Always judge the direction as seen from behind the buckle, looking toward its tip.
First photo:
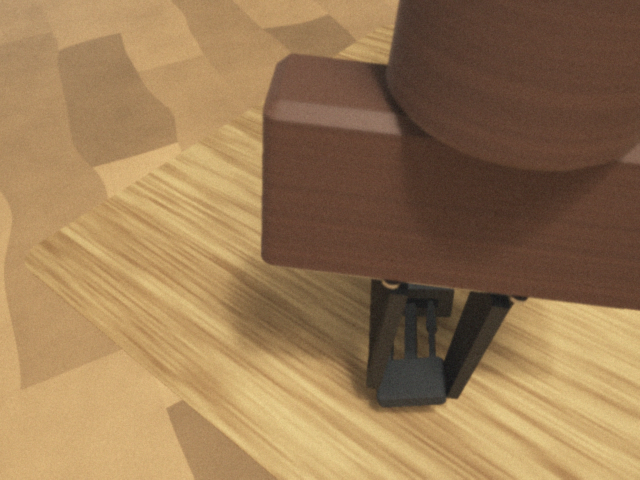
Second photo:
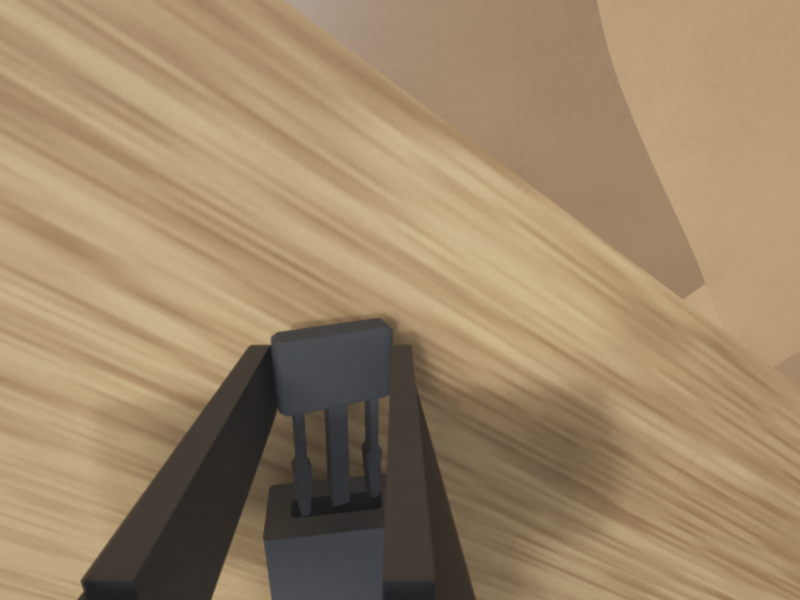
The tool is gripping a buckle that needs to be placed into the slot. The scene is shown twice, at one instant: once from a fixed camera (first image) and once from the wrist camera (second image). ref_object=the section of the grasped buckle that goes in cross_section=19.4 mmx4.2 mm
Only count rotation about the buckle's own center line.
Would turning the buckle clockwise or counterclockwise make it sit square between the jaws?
clockwise
